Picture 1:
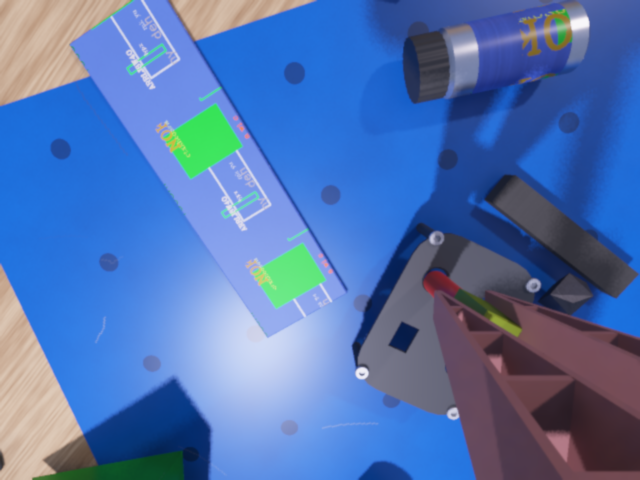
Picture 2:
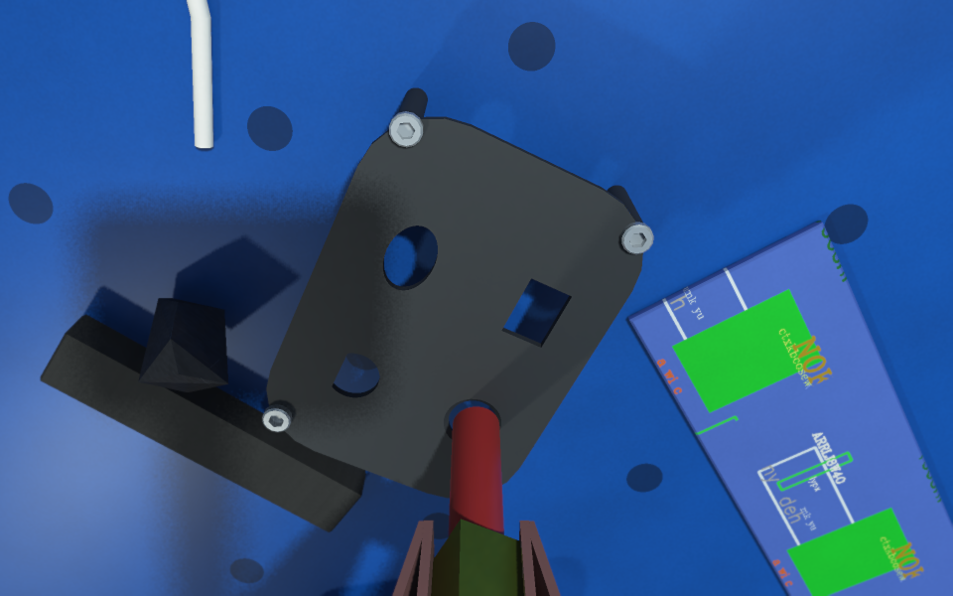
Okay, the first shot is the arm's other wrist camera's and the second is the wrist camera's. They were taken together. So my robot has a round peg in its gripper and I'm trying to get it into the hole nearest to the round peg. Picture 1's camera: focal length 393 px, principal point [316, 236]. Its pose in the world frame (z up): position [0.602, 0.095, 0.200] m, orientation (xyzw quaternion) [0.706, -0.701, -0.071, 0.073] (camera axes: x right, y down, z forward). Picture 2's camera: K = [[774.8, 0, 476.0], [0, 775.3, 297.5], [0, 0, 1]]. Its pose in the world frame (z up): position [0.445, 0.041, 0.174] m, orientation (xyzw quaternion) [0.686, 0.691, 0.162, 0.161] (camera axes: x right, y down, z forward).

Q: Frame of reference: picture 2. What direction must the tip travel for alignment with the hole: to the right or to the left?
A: left

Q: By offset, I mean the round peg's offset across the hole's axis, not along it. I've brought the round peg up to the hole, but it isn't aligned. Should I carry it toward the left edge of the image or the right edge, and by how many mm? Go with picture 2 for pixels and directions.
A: The left edge, 1 mm

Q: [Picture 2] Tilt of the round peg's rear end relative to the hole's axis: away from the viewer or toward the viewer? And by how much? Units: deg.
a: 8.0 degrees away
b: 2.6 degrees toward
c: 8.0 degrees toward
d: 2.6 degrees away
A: d

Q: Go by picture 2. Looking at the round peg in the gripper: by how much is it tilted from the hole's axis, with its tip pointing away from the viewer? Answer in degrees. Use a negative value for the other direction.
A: -2.6

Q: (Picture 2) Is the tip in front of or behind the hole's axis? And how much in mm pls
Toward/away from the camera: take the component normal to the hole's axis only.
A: 0 mm
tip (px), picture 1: [435, 282]
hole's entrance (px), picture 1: [436, 280]
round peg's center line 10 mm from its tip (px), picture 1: [442, 288]
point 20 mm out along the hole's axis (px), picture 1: [451, 296]
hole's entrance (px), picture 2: [472, 423]
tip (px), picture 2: [476, 425]
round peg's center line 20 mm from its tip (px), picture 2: [476, 488]
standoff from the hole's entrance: 1 mm
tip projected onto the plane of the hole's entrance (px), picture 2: [476, 422]
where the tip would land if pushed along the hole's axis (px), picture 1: [434, 281]
